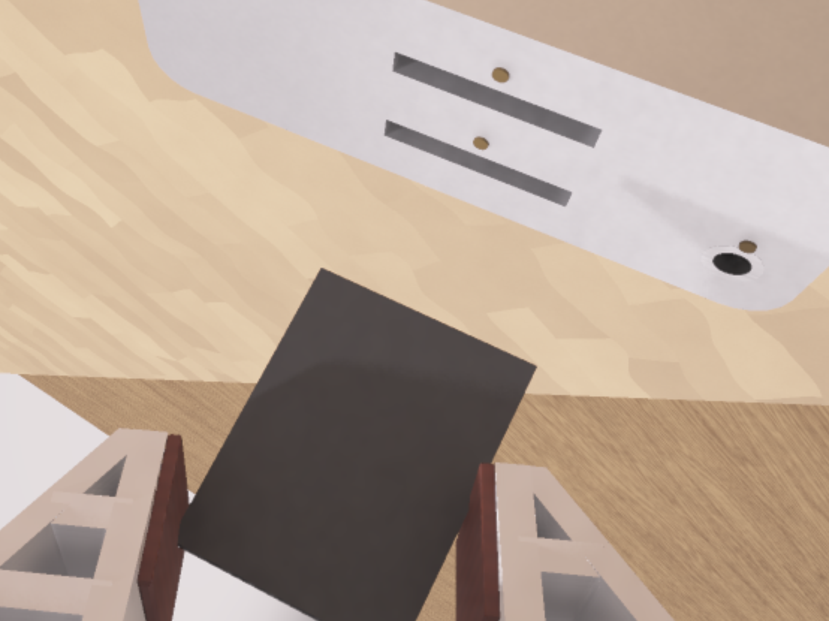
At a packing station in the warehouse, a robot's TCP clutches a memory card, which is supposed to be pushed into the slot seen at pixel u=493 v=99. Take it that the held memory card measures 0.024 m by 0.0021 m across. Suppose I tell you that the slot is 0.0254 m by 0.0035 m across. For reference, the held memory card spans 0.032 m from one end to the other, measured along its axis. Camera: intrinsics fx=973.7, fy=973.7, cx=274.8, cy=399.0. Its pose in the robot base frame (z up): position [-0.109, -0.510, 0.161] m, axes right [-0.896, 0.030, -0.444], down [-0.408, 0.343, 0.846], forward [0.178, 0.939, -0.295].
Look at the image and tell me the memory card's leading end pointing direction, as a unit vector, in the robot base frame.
[-0.03, -0.06, -1.00]
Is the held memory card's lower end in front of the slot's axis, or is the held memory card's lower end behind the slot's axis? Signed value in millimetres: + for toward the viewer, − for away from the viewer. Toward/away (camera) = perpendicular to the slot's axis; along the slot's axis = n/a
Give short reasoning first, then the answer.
Leading end at (426, 318), slot at (493, 99)
Gap along the axis ≈ 30.9 mm
Pushed straight in, it lands at (536, 90)
Its miss has a component of 25.9 px toward the viewer
Scale that way ≈ 5.86 px/mm
Offset = 25.9 / 5.86 = 4.4 mm
So: 4.4
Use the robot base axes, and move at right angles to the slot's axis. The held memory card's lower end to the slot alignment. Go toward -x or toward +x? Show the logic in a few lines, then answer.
Move to the right ≈ -3.9 mm, along [-0.99, 0.10, 0.00]
Move away from the viewer ≈ 4.4 mm, along [0.10, 0.99, 0.00]
x: -3.9 × -0.99 + 4.4 × 0.1 = 4.3 mm
So: +x
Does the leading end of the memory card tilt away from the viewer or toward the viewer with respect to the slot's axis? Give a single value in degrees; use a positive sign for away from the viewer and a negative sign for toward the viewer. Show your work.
Leading end at (426, 318)
30 mm back along its center line: (290, 582)
If it were straight, that would be at (298, 583)
The difference has a component of 3.0 px away from the viewer
At about 1.54 px/mm, that's 3.0 / 1.54 = 1.9 mm
Its tail end leans asin(1.9 / 30) = 4° that way, so its leading end points toward the viewer
So: -4
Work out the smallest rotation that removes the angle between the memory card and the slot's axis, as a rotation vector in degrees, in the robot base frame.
[4, -2, 0]
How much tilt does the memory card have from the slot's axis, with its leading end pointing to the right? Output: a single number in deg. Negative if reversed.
1
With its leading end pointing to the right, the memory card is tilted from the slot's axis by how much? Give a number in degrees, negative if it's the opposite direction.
1
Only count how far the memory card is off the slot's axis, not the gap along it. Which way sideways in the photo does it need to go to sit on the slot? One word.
left
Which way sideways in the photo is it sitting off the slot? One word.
right
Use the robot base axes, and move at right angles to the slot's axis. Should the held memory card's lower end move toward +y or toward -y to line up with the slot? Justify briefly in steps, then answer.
Move to the right ≈ -3.9 mm, along [-0.99, 0.10, 0.00]
Move away from the viewer ≈ 4.4 mm, along [0.10, 0.99, 0.00]
y: -3.9 × 0.1 + 4.4 × 0.99 = 4.0 mm
So: +y
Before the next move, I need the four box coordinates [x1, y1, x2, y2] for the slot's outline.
[392, 51, 602, 148]
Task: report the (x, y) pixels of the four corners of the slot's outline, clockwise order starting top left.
(394, 51), (602, 129), (593, 148), (392, 71)
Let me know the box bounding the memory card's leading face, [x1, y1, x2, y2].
[321, 266, 538, 372]
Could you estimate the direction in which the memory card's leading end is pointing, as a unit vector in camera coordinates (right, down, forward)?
[0.47, -0.85, 0.23]
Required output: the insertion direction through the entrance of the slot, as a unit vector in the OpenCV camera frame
[0.44, -0.85, 0.30]
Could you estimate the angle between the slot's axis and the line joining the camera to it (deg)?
52
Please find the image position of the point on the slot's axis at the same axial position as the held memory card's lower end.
(384, 318)
